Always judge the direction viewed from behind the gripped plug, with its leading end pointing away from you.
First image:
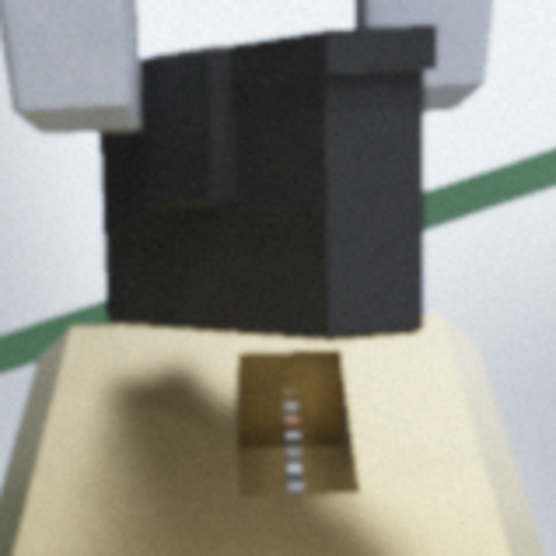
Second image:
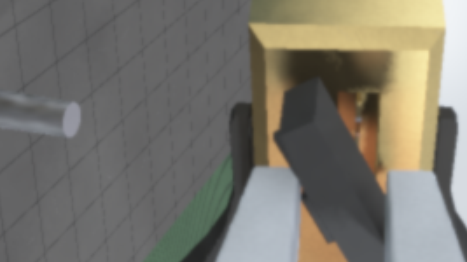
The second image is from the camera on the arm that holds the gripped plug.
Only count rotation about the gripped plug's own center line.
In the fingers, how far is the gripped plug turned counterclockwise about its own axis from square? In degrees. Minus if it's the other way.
+27
